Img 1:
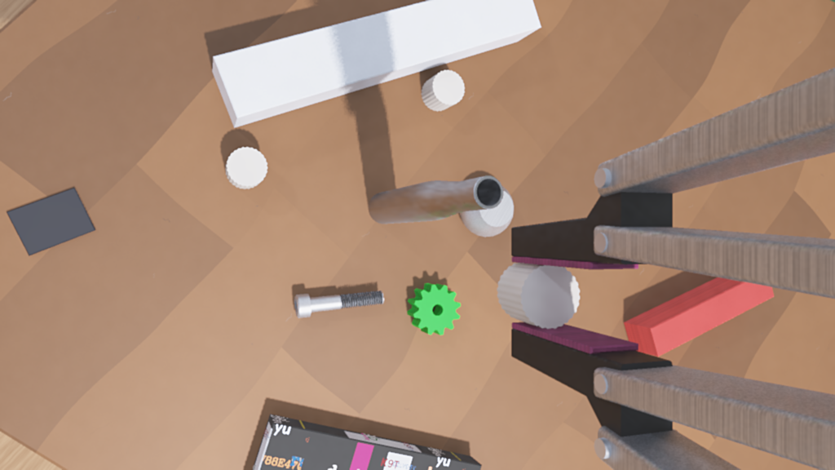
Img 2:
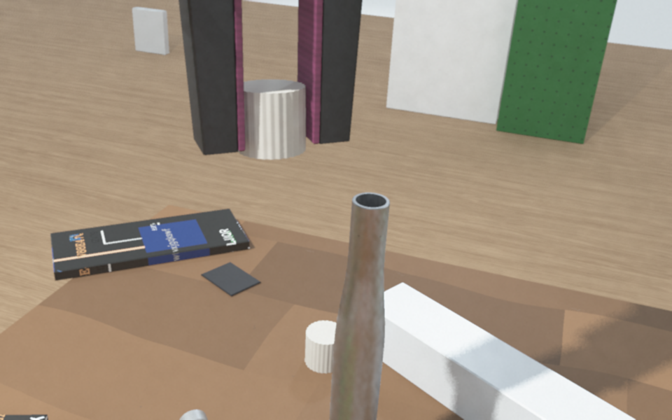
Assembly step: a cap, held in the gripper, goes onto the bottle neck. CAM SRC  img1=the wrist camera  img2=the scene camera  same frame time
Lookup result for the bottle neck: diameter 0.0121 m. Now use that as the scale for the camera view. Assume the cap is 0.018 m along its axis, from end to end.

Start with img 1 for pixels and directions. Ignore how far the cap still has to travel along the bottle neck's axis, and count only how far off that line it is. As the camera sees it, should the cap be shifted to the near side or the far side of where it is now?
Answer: the near side
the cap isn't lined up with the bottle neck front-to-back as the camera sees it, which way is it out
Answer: back, away from the camera
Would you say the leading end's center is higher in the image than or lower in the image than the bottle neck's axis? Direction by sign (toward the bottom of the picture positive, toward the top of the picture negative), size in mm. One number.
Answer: 33.5
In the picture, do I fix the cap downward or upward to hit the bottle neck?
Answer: Fix it upward in the picture.
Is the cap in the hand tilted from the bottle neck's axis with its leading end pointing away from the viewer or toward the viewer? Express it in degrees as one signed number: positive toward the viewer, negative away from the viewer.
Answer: -6
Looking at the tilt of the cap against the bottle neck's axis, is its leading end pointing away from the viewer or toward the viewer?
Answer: Away
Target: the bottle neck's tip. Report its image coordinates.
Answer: [489, 192]
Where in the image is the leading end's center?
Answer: [524, 290]
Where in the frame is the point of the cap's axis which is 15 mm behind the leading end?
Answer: [546, 295]
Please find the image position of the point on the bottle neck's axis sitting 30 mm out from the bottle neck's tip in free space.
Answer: [533, 185]
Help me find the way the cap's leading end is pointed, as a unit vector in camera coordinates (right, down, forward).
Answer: [-0.26, 0.00, 0.97]
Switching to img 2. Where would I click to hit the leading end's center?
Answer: [271, 149]
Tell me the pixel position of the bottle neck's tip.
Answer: [371, 200]
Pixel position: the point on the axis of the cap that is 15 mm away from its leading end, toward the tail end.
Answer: [270, 96]
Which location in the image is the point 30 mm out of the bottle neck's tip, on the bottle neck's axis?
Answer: [378, 109]
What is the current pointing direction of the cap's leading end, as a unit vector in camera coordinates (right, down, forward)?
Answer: [-0.01, 0.93, 0.37]
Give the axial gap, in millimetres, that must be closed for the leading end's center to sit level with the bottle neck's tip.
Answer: 21.5 mm
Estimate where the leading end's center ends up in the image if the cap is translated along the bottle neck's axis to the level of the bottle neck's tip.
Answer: [271, 216]
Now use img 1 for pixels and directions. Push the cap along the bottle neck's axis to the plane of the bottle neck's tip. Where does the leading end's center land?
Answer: [493, 285]
